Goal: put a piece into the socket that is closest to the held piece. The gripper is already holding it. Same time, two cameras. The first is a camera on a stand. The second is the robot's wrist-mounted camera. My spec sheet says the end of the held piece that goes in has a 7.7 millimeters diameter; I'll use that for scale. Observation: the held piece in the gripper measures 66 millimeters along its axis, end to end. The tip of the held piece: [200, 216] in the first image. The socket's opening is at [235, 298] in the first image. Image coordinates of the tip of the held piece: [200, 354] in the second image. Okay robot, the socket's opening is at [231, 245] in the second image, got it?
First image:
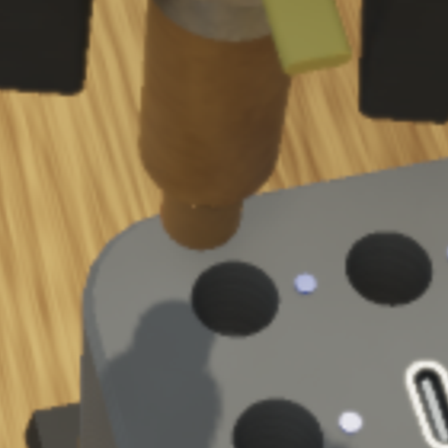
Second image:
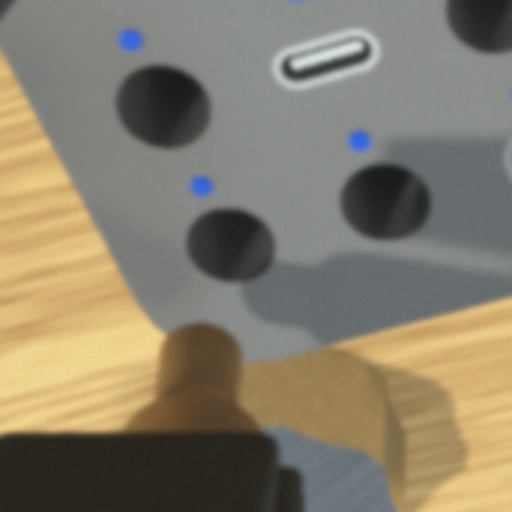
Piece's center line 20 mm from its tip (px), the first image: [212, 111]
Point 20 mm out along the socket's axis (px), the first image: [249, 188]
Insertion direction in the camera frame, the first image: [-0.04, 0.51, 0.86]
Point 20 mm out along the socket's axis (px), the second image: [203, 371]
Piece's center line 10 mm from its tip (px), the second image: [195, 422]
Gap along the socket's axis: 12.0 mm
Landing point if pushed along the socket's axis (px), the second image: [217, 281]
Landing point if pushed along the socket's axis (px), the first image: [194, 281]

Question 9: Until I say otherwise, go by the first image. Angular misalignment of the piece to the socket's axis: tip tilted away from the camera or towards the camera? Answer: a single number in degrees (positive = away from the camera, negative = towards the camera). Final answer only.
5

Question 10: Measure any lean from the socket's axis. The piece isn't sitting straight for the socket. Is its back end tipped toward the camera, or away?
Toward

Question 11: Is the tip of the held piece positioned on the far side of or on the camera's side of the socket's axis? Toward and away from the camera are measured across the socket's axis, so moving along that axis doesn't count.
Far side

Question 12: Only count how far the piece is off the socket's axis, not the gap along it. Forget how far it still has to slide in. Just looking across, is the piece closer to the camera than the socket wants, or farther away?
farther away

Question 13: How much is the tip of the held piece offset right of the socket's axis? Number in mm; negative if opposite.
-4.2

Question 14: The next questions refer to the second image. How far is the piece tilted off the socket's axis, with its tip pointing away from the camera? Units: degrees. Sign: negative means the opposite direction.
2
